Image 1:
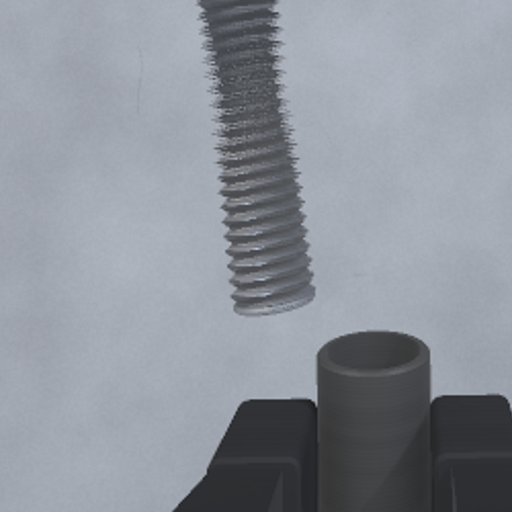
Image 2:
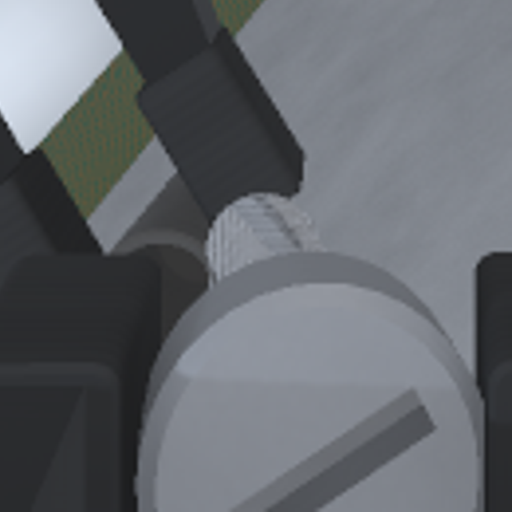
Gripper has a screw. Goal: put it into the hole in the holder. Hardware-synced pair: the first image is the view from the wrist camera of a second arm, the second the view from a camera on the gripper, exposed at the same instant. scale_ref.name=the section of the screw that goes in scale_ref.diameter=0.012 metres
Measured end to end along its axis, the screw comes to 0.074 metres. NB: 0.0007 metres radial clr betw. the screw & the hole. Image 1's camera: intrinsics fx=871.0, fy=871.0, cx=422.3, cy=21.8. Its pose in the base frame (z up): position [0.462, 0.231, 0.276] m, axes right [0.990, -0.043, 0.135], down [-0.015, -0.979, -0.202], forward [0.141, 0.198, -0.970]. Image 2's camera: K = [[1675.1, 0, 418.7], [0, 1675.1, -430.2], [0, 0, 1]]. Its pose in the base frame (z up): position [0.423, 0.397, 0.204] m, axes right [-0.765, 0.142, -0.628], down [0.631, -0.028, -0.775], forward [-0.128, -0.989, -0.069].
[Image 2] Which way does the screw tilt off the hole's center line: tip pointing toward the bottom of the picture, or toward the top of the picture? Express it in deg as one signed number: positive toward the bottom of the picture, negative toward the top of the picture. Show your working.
Tip at (262, 250)
50 mm back along its center line: (293, 377)
If it were straight, that would be at (206, 386)
The difference has a component of 7.0 px toward the top of the picture
At about 14.01 px/mm, that's 7.0 / 14.01 = 0.5 mm
Its back end leans asin(0.5 / 50) = 1° that way, so its tip points toward the bottom of the picture
Final answer: 1

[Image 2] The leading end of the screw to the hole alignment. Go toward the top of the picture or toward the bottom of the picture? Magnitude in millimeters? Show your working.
Tip at (262, 250), hole at (158, 308)
Gap along the axis ≈ 6.7 mm
Pushed straight in, it lands at (267, 237)
Its miss has a component of 70.6 px toward the top of the picture
Scale that way ≈ 9.72 px/mm
Offset = 70.6 / 9.72 = 7.3 mm
Final answer: 7.3 mm down

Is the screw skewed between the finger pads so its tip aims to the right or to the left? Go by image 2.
Left

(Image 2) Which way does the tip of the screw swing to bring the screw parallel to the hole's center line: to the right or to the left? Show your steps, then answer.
Tip at (262, 250)
50 mm back along its center line: (293, 377)
If it were straight, that would be at (206, 386)
The difference has a component of 86.7 px to the right
At about 13.06 px/mm, that's 86.7 / 13.06 = 6.6 mm
Its back end leans asin(6.6 / 50) = 8° that way, so its tip points to the left
Final answer: Right

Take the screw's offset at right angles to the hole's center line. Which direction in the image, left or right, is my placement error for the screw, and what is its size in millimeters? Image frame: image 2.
Right, 11.7 mm

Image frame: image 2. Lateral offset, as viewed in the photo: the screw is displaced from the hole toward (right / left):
Right
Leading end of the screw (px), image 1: (275, 304)
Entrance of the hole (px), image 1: (373, 350)
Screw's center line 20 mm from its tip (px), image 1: (257, 162)
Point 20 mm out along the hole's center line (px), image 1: (371, 208)
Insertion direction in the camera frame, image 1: [0.01, 1.00, 0.01]
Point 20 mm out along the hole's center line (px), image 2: (128, 358)
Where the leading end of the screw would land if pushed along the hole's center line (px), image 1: (275, 351)

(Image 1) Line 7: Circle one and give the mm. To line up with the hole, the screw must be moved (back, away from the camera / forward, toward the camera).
Forward, toward the camera, 1.7 mm

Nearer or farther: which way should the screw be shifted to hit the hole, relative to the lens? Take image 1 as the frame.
Nearer
